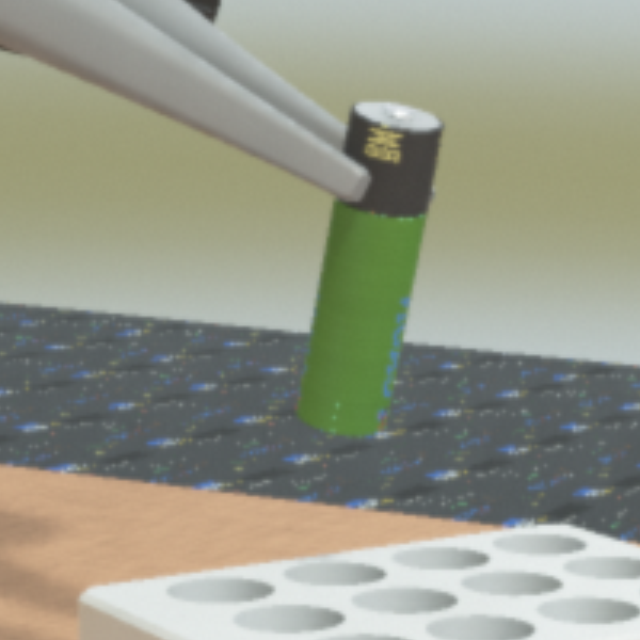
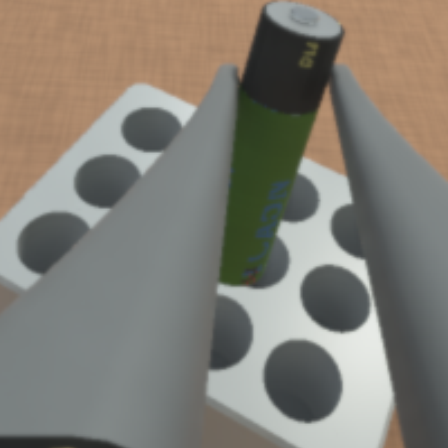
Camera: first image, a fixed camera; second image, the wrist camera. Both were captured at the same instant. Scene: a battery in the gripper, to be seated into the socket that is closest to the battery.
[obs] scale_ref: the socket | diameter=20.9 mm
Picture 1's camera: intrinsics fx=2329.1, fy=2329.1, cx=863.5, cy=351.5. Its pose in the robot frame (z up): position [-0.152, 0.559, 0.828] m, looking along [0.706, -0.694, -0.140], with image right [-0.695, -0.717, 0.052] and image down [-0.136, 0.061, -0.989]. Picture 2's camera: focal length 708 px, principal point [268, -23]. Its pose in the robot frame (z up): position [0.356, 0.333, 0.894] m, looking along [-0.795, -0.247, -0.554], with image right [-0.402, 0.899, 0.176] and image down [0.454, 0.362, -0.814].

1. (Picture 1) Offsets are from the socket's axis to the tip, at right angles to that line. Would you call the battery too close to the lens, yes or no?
No

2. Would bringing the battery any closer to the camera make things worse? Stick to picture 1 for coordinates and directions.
No

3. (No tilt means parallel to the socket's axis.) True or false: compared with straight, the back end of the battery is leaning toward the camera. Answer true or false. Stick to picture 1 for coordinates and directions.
true
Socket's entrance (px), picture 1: [335, 573]
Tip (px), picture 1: [341, 418]
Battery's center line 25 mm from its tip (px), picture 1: [362, 305]
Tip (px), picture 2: [228, 258]
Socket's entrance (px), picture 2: [214, 330]
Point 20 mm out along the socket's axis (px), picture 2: [225, 287]
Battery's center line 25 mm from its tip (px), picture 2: [254, 173]
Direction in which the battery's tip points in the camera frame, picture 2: [-0.26, 0.91, 0.32]
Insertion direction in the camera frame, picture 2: [-0.18, 0.81, 0.55]
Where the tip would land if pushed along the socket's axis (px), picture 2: [210, 330]
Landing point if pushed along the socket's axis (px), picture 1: [337, 572]
